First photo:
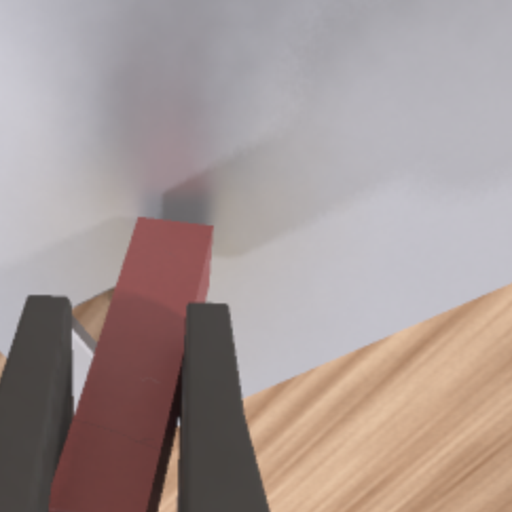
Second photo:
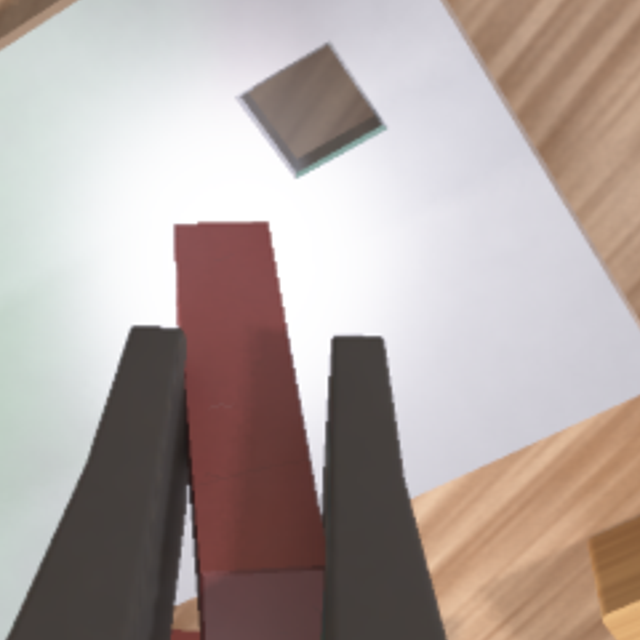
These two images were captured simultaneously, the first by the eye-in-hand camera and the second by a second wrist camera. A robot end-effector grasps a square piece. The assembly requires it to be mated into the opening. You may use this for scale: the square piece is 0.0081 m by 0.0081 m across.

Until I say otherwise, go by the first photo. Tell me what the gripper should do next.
Swing the square piece's back end 6° right, pivoting on its leading end. Turn it 35° counterclockwise, as seen from its back end. Move the square piece 6.4 mm left and 13.5 mm to the far side. Then slide it straight in.
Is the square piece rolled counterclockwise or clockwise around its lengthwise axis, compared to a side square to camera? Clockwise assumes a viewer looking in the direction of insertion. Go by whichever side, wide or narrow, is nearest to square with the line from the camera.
Counterclockwise
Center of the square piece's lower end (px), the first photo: [174, 250]
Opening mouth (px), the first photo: [109, 326]
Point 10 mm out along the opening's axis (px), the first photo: [101, 381]
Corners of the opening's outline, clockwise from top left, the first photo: [59, 316], [118, 286], [158, 336], [100, 363]
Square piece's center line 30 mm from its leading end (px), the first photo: [122, 443]
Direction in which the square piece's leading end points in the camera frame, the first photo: [0.15, -0.67, 0.72]
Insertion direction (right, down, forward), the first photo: [0.04, -0.67, 0.75]
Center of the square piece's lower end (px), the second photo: [221, 261]
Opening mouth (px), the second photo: [311, 113]
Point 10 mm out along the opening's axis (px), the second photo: [311, 176]
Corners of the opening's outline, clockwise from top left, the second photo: [240, 98], [328, 46], [382, 127], [296, 175]
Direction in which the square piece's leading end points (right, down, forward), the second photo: [-0.12, -0.64, 0.76]
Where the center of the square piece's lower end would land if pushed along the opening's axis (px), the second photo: [222, 245]
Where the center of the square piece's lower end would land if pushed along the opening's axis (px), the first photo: [175, 238]
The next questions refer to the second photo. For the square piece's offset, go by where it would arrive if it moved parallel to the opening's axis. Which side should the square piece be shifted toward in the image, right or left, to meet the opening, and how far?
Right, 7.0 mm
